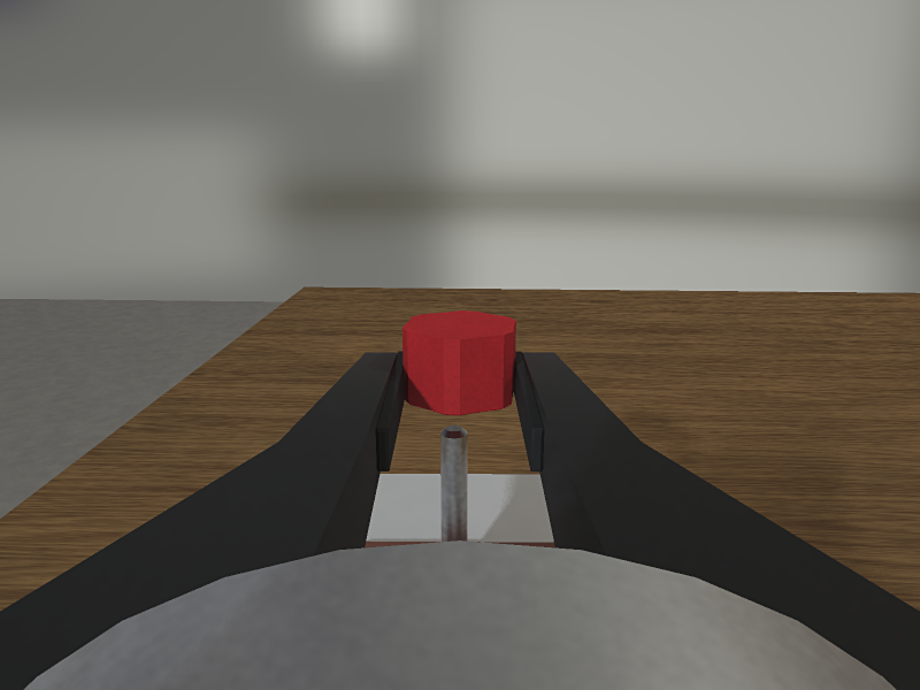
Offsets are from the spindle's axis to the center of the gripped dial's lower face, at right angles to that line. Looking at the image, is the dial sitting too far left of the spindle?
No

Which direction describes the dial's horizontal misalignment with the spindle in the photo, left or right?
Right

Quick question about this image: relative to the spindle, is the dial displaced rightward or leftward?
It's displaced rightward.

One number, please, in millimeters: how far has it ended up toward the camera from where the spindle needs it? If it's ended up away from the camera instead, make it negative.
+3 mm

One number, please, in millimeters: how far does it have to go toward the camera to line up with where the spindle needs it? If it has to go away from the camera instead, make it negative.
-3 mm

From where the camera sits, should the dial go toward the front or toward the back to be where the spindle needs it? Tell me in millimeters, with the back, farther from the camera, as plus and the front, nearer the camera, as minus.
+3 mm
